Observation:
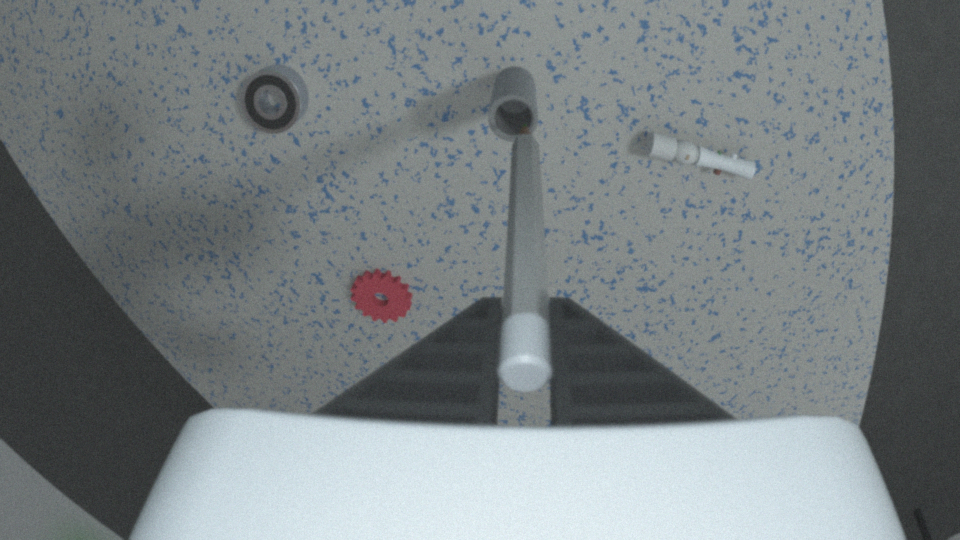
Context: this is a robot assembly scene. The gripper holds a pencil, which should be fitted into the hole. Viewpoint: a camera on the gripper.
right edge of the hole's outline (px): (531, 119)
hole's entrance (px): (513, 118)
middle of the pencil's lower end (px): (525, 125)
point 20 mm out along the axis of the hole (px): (512, 134)
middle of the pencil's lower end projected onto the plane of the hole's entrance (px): (524, 116)
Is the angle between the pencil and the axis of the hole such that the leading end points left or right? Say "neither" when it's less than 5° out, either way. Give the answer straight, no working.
neither
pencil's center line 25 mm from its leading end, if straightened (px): (525, 146)
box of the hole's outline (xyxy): [494, 101, 531, 136]
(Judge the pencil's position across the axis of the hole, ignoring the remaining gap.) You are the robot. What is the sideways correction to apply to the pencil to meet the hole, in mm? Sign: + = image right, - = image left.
-5 mm
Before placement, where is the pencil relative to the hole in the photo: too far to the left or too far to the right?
It's too far to the right.
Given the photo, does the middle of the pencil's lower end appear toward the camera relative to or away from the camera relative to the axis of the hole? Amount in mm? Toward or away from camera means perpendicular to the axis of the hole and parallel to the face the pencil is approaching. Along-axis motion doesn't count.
1 mm toward
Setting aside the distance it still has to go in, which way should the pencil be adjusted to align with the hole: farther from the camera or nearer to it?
Farther
